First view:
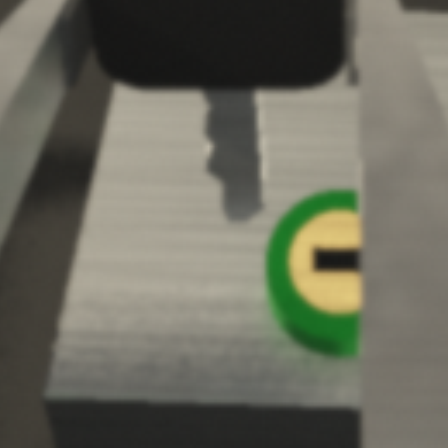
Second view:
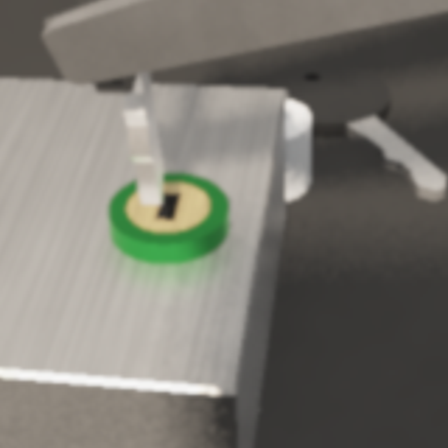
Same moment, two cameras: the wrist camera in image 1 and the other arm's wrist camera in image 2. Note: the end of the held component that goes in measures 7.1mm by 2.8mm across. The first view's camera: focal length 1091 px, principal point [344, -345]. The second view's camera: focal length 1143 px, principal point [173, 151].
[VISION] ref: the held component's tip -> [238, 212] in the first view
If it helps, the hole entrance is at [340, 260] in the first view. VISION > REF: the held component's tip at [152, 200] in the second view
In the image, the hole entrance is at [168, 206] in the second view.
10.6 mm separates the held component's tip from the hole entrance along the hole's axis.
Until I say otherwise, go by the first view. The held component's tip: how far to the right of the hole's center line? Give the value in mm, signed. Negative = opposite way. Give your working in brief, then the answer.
Tip at [238, 212], hole at [340, 260]
Gap along the axis ≈ 10.6 mm
Pushed straight in, it lands at [240, 260]
Its miss has a component of 99.9 px to the left
Scale that way ≈ 7.78 px/mm
Offset = 99.9 / 7.78 = 12.8 mm
So: -12.8

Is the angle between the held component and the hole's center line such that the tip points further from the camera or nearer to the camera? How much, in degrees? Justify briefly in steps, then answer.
Tip at [238, 212]
30 mm back along its center line: [222, 41]
If it were straight, that would be at [228, 53]
The difference has a component of 12.7 px further from the camera
At about 7.58 px/mm, that's 12.7 / 7.58 = 1.7 mm
Its top leans asin(1.7 / 30) = 3° that way, so its tip points nearer to the camera
So: Nearer, 3°
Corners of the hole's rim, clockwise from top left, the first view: [312, 247], [369, 248], [369, 273], [311, 271]
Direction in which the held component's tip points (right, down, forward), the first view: [0.01, 0.88, 0.48]
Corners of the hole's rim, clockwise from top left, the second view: [162, 192], [182, 193], [174, 221], [154, 220]
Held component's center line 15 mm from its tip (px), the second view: [139, 113]
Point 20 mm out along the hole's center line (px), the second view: [161, 98]
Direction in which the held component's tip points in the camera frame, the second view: [0.11, 0.82, 0.56]
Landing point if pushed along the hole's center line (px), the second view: [156, 257]

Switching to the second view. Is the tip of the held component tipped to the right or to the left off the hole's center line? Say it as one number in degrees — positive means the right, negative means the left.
3

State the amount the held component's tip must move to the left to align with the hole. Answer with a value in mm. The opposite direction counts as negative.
-2.3

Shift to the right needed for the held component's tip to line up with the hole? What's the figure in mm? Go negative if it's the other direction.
2.3
